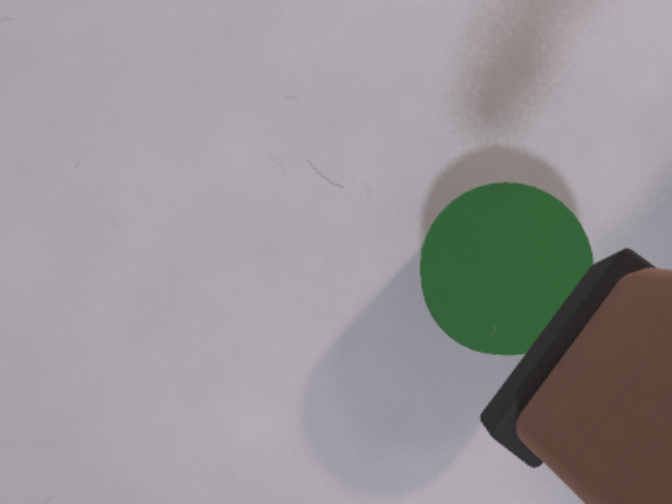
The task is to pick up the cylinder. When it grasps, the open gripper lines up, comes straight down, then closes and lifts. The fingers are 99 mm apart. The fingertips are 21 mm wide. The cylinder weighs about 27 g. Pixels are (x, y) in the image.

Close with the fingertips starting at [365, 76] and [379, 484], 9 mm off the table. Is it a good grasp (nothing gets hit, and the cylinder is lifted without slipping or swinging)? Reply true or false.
false
